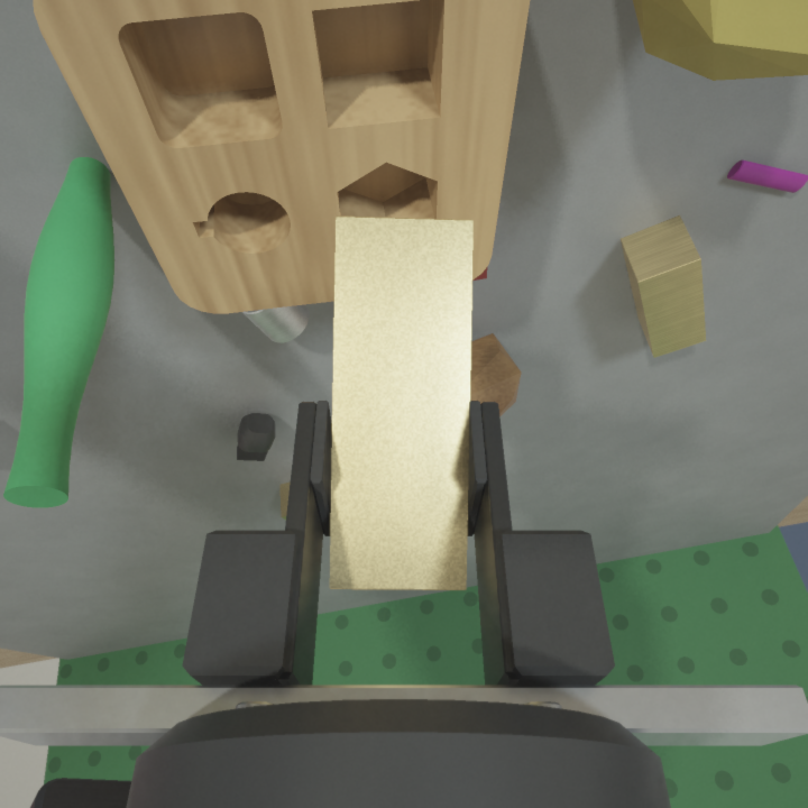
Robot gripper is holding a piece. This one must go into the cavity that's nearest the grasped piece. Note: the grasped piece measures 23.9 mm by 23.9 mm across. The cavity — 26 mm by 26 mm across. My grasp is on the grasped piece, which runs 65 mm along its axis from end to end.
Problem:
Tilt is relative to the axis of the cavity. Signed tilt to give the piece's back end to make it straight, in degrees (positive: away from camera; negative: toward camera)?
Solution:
-28.8°

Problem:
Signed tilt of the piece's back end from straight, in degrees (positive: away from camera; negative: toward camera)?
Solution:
+28.8°

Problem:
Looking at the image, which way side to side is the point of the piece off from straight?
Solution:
Right

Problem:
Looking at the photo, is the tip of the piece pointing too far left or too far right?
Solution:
It's pointing too far right.

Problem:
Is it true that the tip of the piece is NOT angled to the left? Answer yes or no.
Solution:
yes

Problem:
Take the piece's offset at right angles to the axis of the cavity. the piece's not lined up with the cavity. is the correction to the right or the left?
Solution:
to the right

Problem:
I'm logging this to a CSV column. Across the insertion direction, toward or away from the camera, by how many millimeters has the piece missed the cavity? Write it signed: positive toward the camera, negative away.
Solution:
-8.1

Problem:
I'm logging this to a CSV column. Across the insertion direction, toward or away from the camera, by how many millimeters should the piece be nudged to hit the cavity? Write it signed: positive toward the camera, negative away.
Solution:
8.1
